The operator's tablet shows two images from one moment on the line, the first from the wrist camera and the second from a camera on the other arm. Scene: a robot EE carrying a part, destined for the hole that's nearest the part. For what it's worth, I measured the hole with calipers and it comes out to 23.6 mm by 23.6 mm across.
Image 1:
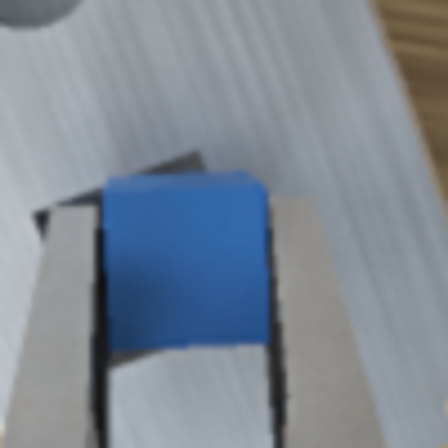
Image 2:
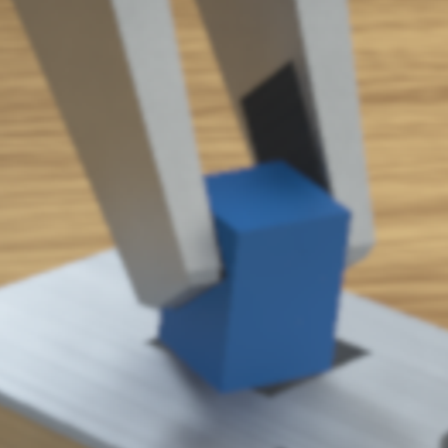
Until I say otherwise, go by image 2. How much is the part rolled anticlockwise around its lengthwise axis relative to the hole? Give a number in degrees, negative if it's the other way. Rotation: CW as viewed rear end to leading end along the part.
-19
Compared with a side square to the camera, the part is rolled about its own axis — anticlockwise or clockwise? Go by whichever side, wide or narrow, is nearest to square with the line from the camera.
Anticlockwise
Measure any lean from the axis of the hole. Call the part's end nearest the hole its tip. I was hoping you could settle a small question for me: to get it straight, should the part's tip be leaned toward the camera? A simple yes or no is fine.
Yes
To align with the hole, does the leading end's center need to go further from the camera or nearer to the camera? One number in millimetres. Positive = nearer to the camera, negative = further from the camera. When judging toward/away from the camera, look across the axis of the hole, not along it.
-4.9
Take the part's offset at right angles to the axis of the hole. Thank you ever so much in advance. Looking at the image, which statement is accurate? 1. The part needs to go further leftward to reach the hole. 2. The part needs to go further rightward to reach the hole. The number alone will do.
2
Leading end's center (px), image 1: (179, 242)
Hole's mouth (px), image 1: (146, 264)
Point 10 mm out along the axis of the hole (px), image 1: (145, 279)
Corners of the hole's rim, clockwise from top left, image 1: (31, 213), (198, 149), (261, 314), (96, 375)
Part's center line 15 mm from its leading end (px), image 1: (184, 257)
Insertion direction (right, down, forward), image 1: [0.06, -0.16, 0.99]
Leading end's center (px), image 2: (243, 354)
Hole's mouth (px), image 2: (258, 347)
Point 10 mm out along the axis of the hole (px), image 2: (265, 283)
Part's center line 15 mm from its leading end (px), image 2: (253, 259)
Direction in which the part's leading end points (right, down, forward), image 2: [-0.04, 0.84, 0.53]
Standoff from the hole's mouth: 0.9 mm
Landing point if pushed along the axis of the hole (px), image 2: (242, 360)
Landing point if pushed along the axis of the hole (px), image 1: (179, 241)
